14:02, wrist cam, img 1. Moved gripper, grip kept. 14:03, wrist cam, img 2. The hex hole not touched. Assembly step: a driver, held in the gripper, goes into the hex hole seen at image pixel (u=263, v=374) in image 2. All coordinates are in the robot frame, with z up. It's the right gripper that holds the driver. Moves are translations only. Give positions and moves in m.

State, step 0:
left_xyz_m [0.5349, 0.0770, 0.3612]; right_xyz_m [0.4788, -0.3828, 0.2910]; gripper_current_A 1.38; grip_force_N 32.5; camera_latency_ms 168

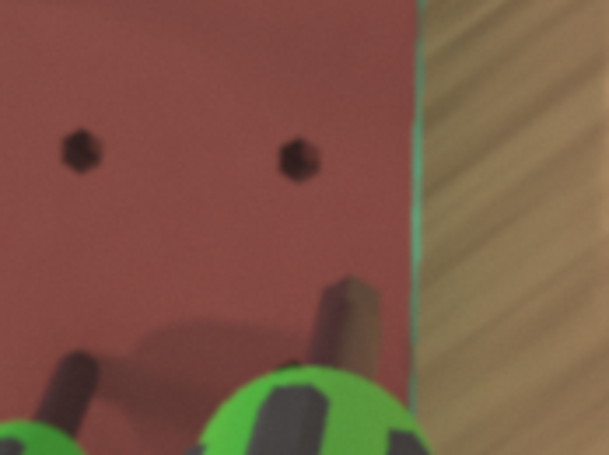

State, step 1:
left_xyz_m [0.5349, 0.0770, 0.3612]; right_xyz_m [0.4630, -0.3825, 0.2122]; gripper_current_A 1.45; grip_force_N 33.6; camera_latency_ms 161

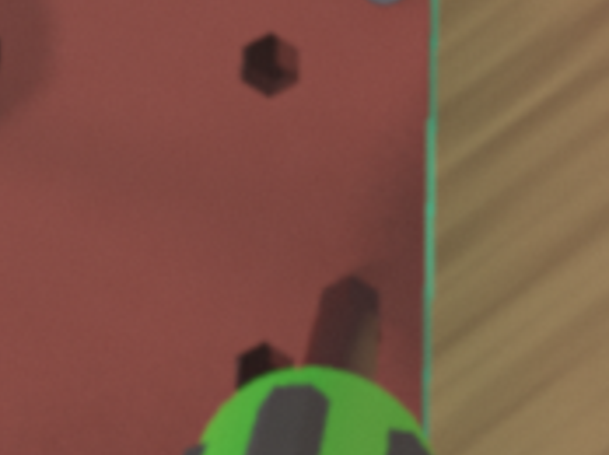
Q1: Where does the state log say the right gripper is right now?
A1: [0.4630, -0.3825, 0.2122]

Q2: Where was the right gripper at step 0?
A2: [0.4788, -0.3828, 0.2910]
